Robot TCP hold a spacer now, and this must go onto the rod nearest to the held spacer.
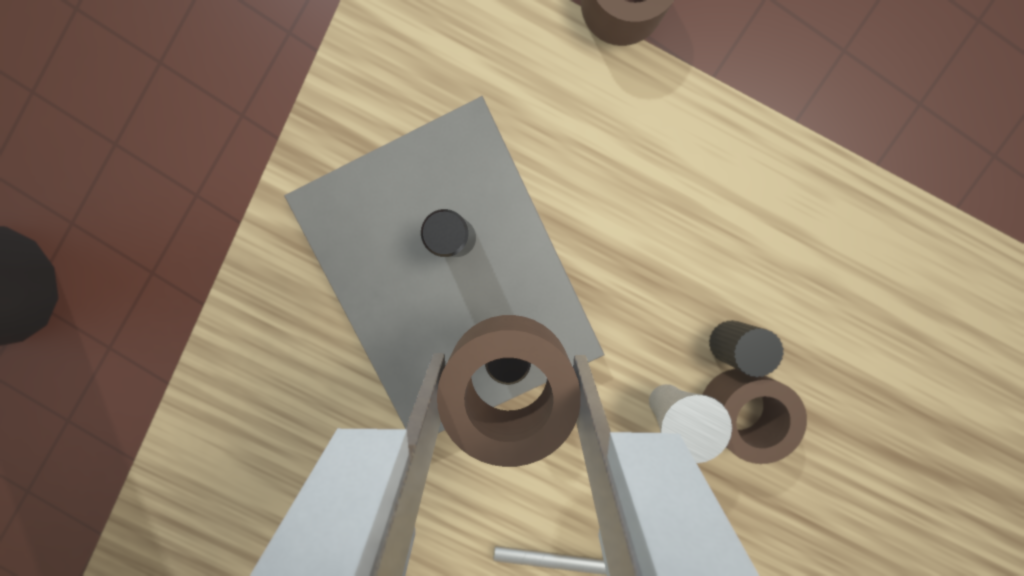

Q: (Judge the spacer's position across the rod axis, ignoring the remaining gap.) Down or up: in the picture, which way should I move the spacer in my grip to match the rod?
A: down
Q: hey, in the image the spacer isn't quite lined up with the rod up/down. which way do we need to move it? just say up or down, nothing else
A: down
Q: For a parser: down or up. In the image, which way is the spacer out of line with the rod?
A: up
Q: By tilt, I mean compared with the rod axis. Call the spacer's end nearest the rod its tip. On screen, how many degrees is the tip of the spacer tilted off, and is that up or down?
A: 4°, up
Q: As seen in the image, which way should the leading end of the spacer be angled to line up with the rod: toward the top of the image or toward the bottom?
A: bottom
